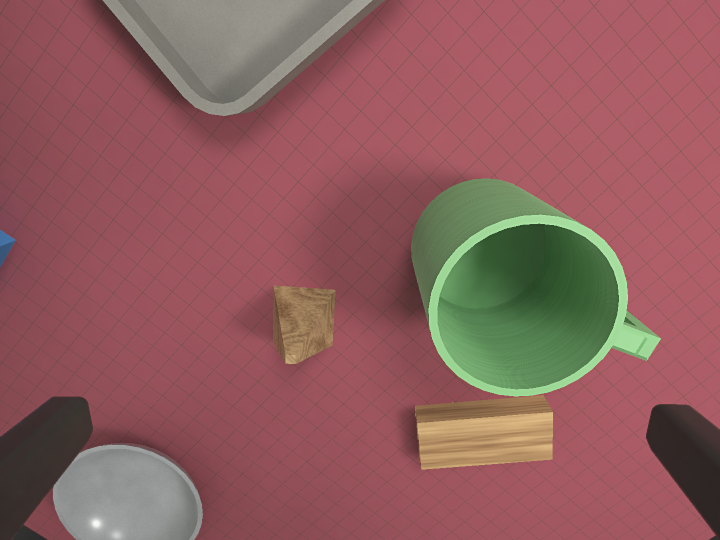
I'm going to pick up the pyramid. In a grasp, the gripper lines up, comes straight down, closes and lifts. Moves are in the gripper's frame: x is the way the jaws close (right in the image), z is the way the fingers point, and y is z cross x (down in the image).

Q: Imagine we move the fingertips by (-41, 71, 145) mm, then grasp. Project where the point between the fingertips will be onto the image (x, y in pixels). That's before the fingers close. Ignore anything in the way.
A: (287, 363)

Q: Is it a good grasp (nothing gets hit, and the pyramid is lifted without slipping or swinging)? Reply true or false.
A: false

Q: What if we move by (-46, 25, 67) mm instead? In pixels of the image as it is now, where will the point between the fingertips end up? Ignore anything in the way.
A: (227, 358)
